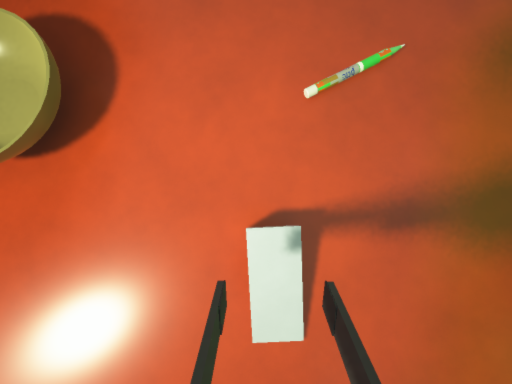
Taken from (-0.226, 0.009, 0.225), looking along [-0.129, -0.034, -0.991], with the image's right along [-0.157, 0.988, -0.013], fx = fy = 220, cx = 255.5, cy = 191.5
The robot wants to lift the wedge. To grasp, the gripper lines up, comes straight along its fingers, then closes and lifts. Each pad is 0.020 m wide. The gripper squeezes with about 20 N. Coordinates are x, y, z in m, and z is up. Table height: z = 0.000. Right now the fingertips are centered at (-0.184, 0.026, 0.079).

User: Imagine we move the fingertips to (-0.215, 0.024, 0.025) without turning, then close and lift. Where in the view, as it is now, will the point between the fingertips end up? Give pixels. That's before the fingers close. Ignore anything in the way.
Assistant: (273, 237)

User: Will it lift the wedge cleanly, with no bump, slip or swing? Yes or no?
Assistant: Yes
